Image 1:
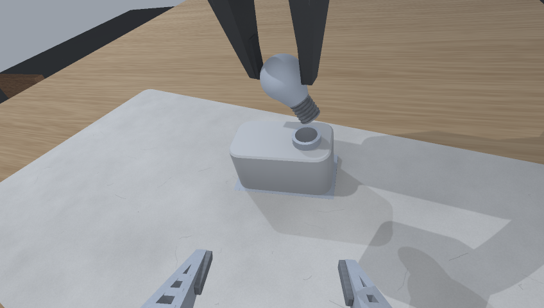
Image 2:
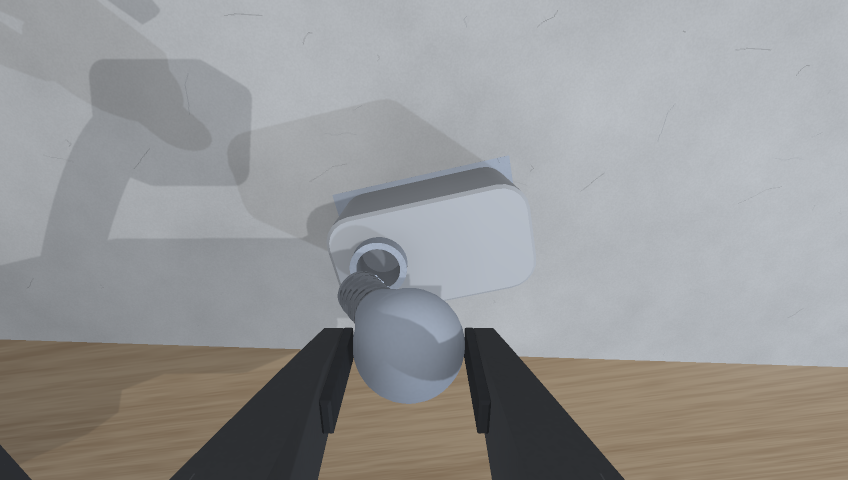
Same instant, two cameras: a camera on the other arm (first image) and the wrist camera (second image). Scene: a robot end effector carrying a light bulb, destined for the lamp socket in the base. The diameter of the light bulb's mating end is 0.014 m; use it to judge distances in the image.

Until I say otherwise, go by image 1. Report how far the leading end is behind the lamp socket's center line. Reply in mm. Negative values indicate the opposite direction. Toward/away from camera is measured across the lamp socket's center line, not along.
-1
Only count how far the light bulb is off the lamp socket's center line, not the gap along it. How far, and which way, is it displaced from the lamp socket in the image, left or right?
4 mm right
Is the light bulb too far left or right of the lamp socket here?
right
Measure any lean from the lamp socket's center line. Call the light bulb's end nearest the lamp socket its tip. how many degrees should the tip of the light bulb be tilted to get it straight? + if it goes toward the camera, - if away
-15°
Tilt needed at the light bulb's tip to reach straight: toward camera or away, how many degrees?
Away, 15°
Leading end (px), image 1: (311, 117)
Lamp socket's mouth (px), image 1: (306, 134)
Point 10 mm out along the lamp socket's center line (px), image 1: (304, 122)
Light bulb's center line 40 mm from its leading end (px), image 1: (272, 63)
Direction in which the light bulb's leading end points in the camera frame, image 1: [0.60, 0.71, 0.37]
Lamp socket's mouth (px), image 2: (378, 269)
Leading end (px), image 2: (358, 291)
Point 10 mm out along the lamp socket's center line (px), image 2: (374, 282)
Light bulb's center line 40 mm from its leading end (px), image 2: (431, 367)
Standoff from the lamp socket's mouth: 15 mm
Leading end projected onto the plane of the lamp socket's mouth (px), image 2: (365, 270)
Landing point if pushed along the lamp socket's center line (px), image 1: (312, 135)
